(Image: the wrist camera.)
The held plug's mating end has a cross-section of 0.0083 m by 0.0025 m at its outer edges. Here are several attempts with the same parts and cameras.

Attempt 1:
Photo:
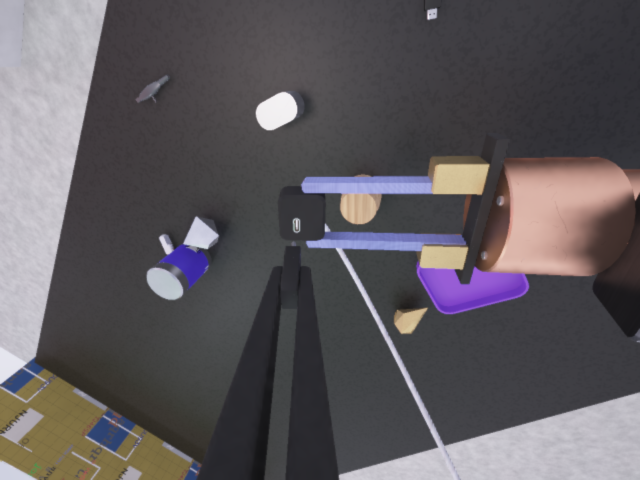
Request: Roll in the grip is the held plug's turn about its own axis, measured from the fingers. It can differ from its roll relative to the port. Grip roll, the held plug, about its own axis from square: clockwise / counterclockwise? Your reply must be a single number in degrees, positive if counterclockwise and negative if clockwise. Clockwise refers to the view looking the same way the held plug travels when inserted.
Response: 0
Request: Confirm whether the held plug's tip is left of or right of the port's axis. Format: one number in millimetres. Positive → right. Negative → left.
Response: -0.1
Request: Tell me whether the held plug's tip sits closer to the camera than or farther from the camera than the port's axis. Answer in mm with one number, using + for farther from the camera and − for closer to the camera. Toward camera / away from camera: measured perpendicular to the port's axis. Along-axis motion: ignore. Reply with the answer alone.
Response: 3.9
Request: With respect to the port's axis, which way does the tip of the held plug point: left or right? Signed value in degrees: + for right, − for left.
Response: -1
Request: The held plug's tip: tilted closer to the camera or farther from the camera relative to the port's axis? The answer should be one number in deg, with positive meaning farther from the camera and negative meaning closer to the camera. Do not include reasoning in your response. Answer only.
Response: -6
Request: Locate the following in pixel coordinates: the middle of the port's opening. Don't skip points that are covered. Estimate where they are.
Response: (296, 225)
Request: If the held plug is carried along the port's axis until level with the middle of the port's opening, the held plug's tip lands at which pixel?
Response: (295, 230)
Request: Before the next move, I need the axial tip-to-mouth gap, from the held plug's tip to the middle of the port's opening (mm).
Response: 18.9 mm

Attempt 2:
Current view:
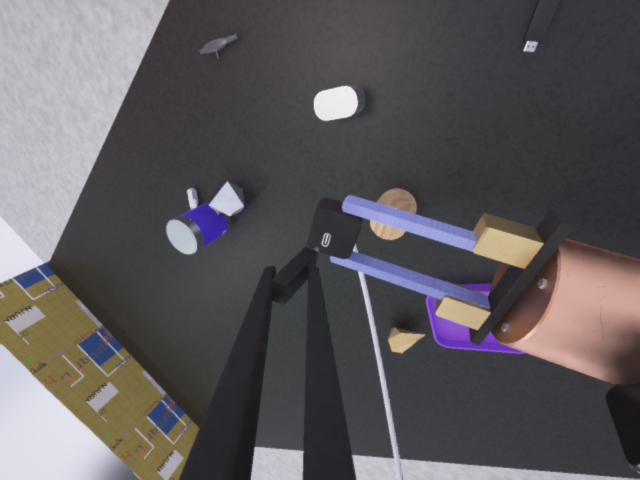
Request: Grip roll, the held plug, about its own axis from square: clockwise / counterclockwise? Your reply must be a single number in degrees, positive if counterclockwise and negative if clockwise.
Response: -7
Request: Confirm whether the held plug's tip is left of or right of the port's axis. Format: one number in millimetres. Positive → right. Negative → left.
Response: -3.4
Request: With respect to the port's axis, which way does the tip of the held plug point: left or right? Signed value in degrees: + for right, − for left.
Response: 17
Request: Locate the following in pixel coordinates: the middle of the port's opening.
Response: (326, 239)
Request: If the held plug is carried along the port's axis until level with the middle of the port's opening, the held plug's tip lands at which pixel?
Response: (320, 238)
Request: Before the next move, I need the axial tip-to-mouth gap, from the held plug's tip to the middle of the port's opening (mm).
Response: 13.9 mm

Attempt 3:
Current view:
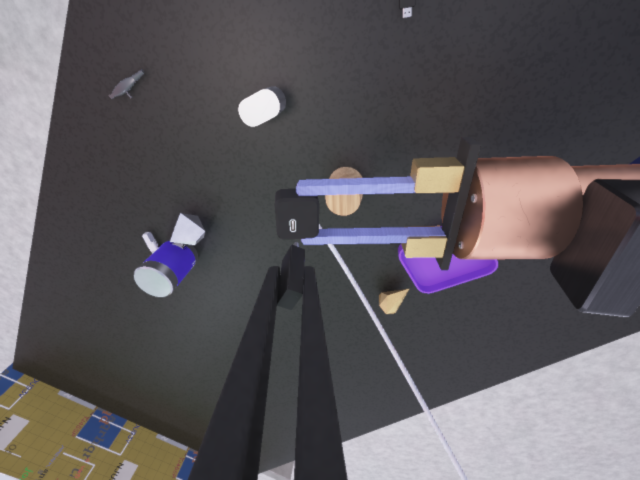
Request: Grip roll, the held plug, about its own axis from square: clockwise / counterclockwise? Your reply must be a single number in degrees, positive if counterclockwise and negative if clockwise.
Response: -27
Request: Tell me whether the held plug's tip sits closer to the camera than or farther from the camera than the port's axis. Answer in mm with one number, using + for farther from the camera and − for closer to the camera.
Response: -4.6
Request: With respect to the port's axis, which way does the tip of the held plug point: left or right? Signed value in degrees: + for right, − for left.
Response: 5
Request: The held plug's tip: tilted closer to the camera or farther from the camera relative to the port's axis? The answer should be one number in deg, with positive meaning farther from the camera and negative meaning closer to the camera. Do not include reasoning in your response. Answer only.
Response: -3
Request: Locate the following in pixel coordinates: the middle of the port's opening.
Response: (292, 225)
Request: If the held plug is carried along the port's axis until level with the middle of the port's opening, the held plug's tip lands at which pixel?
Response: (292, 219)
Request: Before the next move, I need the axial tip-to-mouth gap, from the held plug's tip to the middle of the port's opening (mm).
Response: 30.9 mm
